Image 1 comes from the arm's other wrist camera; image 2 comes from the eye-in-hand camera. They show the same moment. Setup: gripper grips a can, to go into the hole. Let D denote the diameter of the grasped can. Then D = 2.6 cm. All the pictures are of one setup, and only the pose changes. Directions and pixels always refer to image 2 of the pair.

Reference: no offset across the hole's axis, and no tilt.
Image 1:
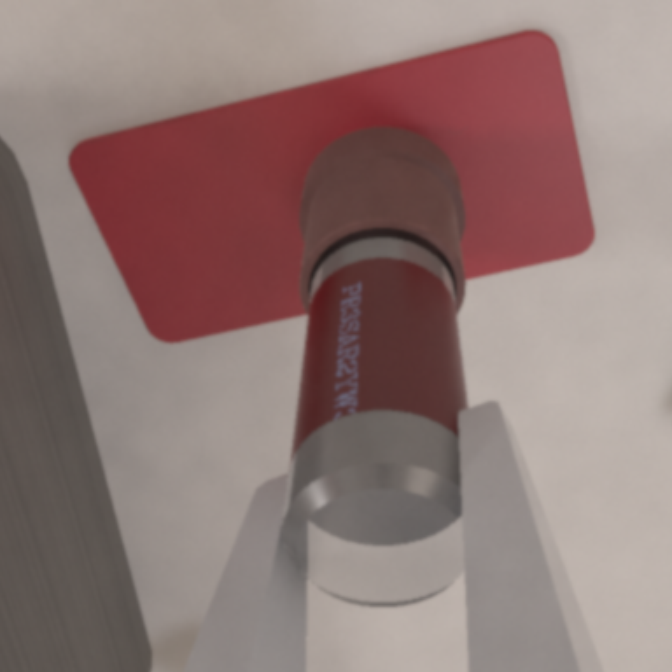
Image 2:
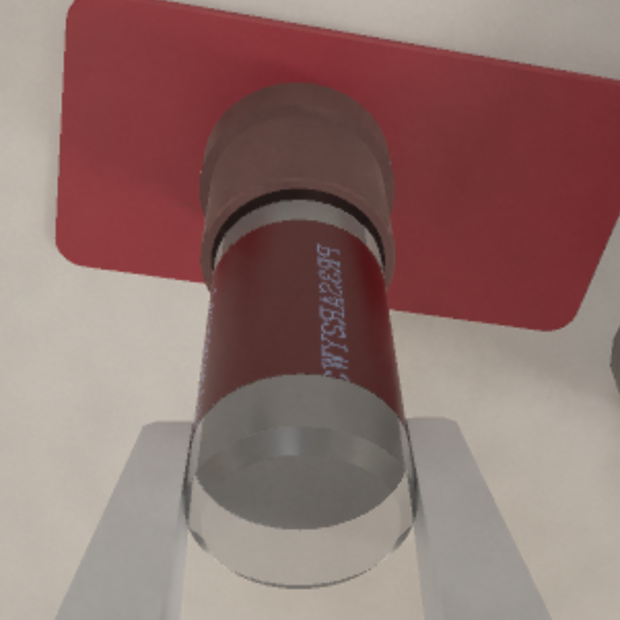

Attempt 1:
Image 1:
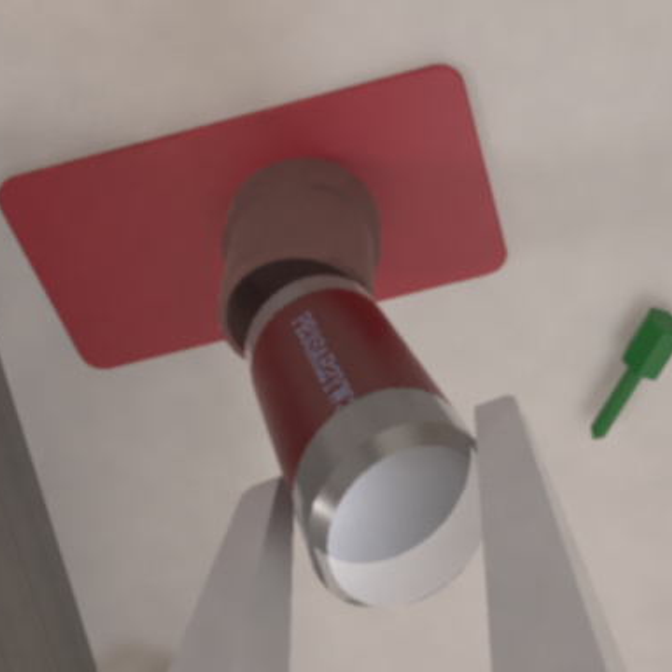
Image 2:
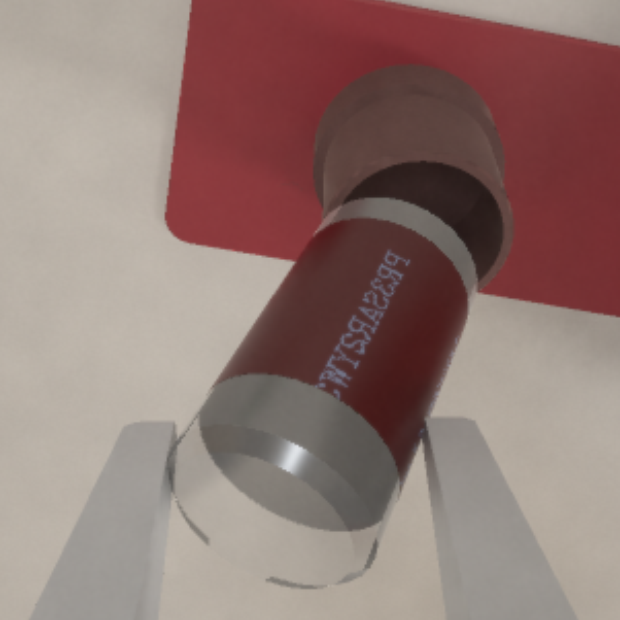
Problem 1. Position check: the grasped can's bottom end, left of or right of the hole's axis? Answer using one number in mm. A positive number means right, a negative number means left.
-4
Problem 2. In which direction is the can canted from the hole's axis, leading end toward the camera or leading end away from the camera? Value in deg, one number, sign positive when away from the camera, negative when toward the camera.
-1
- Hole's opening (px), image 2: (417, 236)

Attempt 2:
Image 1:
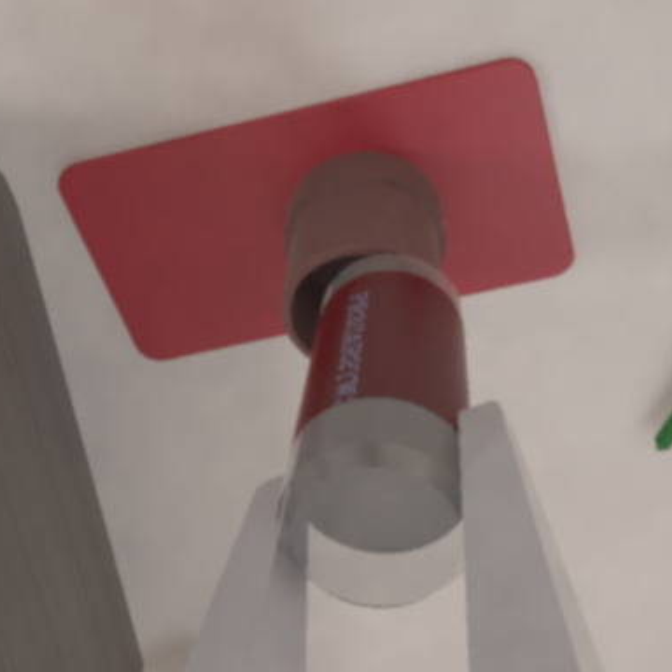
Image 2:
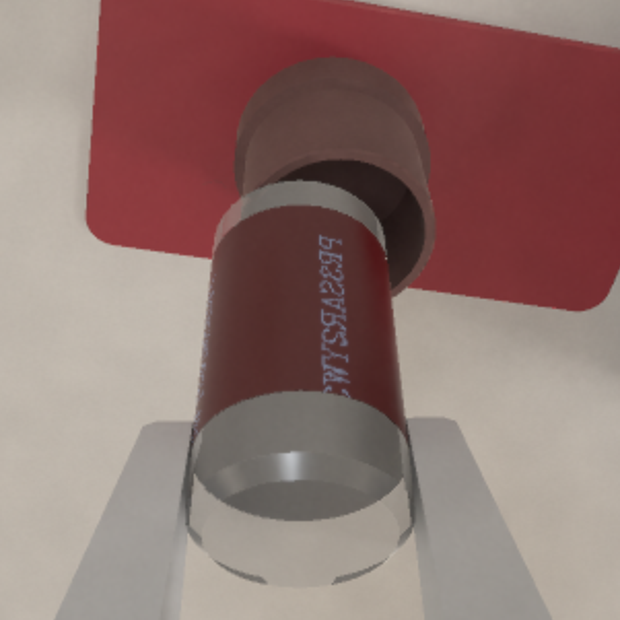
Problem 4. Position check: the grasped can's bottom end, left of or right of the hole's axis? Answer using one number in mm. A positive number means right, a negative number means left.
-6
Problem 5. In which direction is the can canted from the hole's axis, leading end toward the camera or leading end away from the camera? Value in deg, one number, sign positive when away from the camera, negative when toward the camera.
-8
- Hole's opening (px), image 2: (337, 236)

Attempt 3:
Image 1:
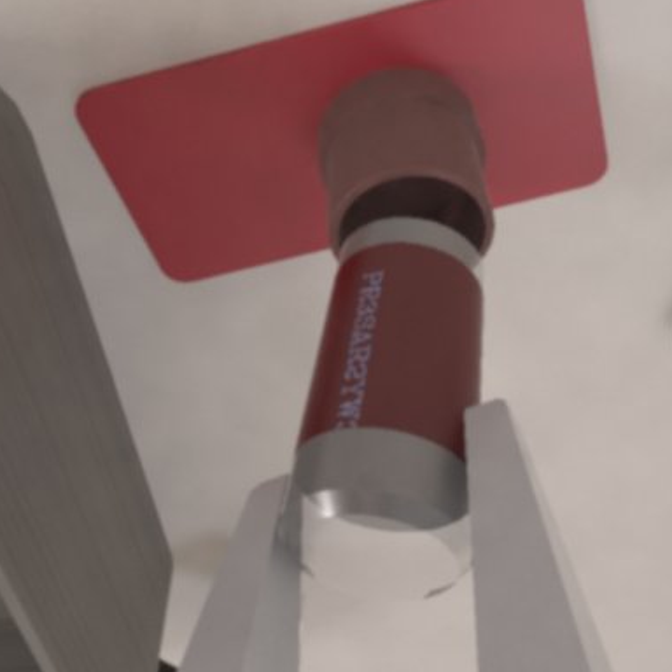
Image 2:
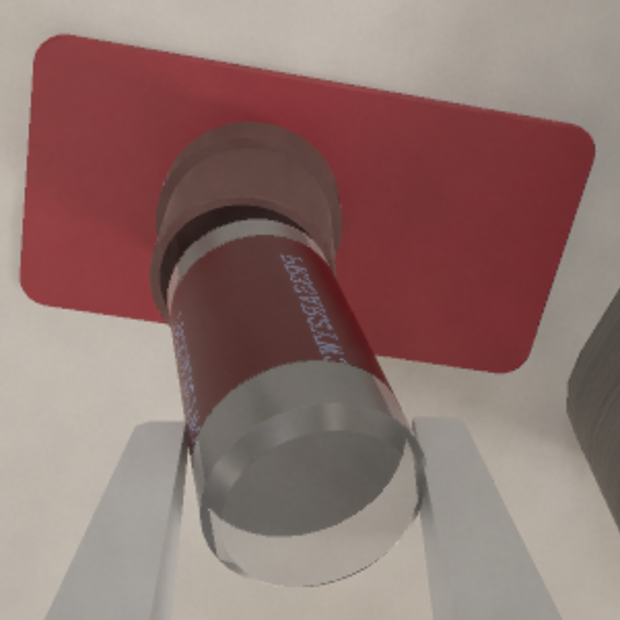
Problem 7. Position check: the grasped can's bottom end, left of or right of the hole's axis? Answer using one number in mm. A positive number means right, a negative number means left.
1
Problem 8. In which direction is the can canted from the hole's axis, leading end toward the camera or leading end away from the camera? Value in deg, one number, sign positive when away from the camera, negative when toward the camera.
0
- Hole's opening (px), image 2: (243, 281)

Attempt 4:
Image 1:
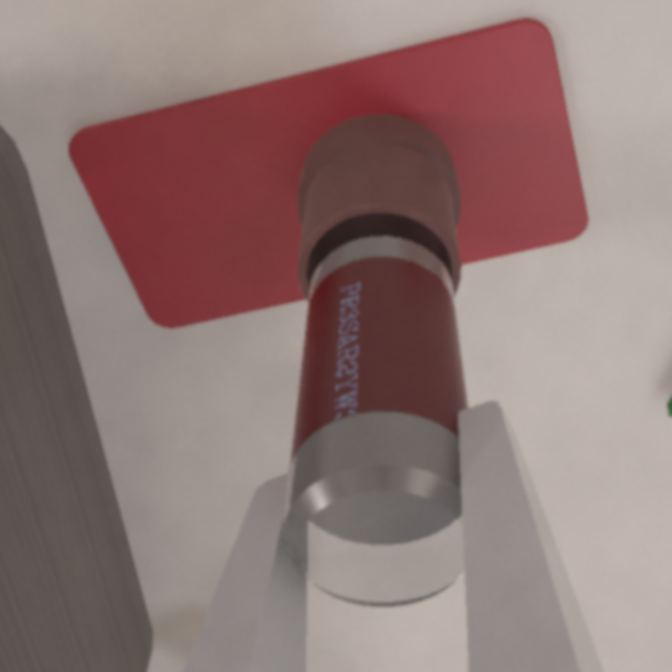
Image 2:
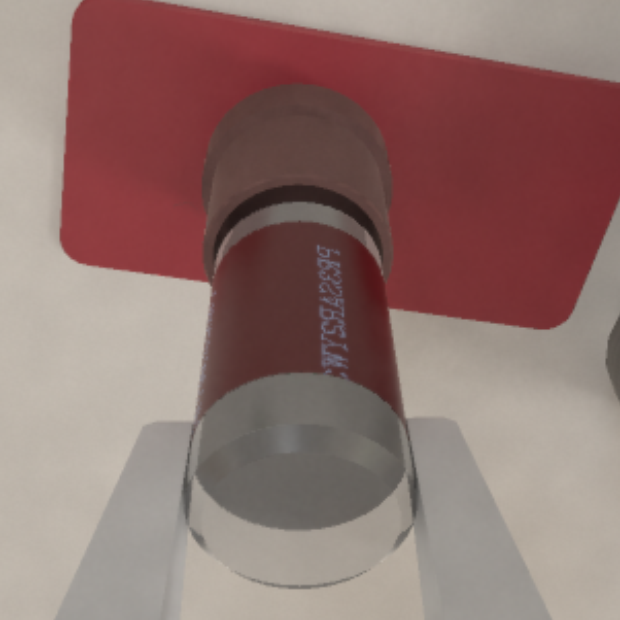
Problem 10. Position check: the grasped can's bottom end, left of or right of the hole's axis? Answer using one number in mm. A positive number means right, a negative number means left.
0
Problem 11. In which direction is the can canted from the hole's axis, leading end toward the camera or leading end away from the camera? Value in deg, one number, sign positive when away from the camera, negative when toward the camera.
0
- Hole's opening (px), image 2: (298, 259)

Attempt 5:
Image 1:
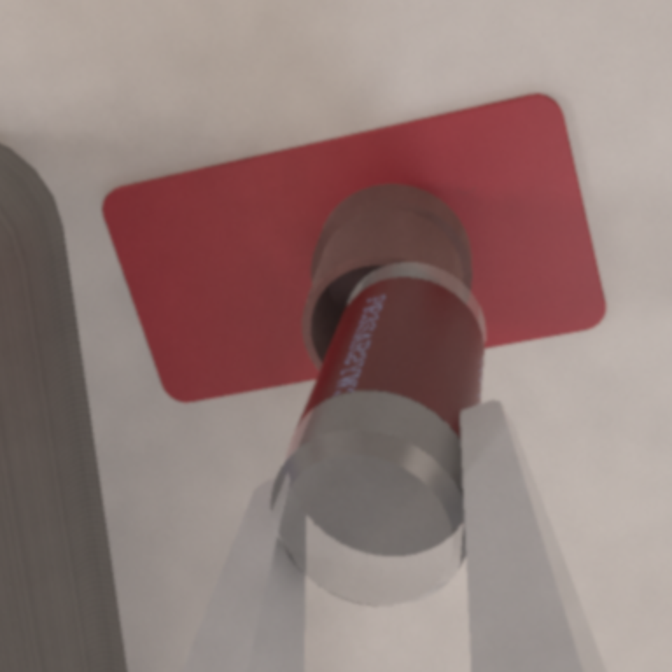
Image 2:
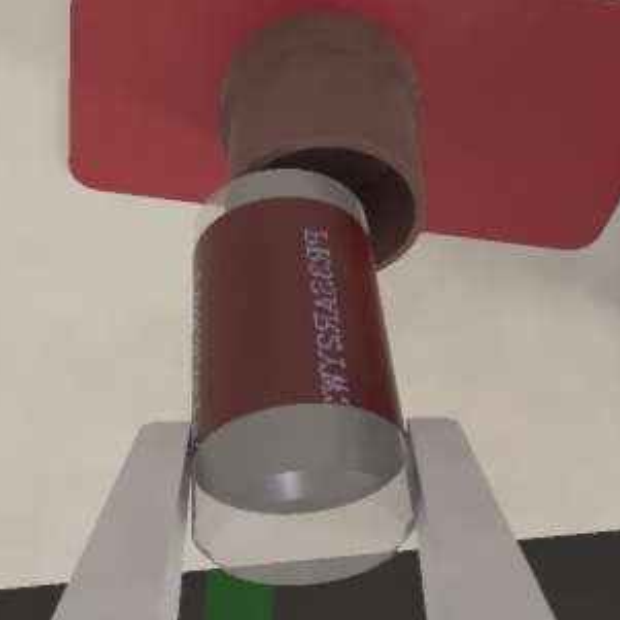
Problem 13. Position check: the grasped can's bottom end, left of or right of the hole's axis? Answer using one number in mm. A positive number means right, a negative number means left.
-7
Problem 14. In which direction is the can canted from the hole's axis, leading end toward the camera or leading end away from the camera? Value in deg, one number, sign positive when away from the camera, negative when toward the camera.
-2
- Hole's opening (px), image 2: (325, 217)
